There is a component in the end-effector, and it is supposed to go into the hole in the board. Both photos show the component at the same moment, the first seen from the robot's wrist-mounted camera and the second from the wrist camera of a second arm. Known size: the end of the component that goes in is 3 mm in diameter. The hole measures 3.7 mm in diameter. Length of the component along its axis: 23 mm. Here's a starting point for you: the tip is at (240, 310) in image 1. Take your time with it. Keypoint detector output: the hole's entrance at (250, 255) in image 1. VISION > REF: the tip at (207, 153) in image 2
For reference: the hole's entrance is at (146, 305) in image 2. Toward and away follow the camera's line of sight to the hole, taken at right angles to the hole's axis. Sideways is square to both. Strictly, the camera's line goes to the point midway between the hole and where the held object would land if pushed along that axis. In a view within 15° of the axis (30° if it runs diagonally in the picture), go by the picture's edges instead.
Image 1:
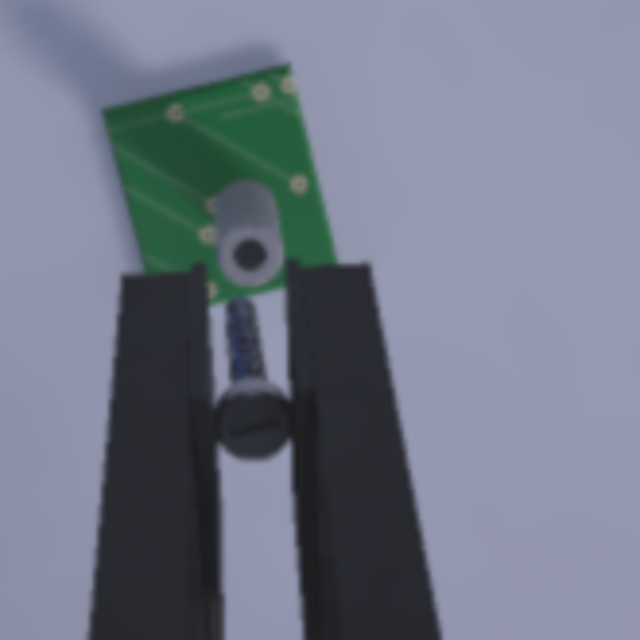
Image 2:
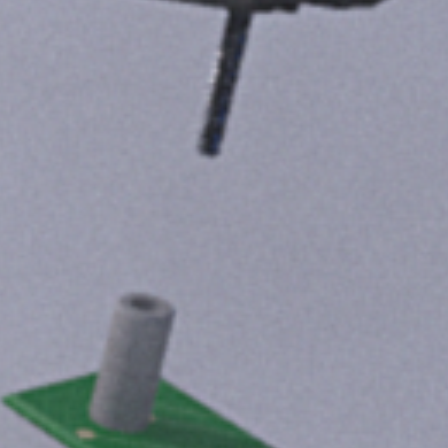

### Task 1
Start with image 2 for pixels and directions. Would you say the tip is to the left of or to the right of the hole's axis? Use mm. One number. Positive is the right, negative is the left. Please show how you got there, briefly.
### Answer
Tip at (207, 153), hole at (146, 305)
Gap along the axis ≈ 20.6 mm
Pushed straight in, it lands at (167, 312)
Its miss has a component of 22.8 px to the right
Scale that way ≈ 8.71 px/mm
Offset = 22.8 / 8.71 = 2.6 mm
Answer: 2.6

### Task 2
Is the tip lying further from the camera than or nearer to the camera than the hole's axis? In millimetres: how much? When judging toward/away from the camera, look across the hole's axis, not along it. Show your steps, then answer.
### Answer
Image 2: tip at (207, 153), hole at (146, 305)
Image 1: tip at (240, 310), hole at (250, 255)
Let g be the gap along the axis, d the offset away from image 2's camera, and s the offset to the right in image 2
s ≈ 2.6 mm
In image 2 it looks 18.3 mm out along the axis: 0.91 g + 0.42 d = 18.3
In image 1 it looks -1.4 mm across the axis (right is positive): -0.66 d - 0.75 s = -1.4
Solving: g = 20.5 mm, d = -0.8 mm
Answer: Nearer, 0.8 mm

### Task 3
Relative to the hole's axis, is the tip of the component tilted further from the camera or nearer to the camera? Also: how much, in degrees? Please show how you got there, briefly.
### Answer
Tip at (207, 153)
10 mm back along its center line: (226, 72)
If it were straight, that would be at (227, 71)
The difference has a component of 0.8 px nearer to the camera
At about 3.05 px/mm, that's 0.8 / 3.05 = 0.3 mm
Its rear end leans asin(0.3 / 10) = 2° that way, so its tip points further from the camera
Answer: Further, 2 degrees
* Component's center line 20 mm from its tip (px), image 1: (252, 409)
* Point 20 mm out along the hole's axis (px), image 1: (257, 331)
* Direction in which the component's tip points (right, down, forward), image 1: [-0.04, -0.17, 0.99]
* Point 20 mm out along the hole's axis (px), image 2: (183, 150)
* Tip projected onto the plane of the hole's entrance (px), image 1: (234, 235)

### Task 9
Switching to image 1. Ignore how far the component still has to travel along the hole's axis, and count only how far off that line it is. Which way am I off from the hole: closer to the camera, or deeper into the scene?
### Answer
Closer to the camera.
